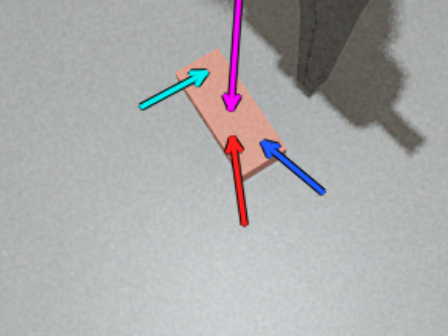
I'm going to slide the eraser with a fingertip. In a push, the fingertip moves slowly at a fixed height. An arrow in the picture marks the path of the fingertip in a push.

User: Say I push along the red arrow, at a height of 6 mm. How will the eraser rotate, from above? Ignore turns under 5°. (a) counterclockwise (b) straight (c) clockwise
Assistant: b
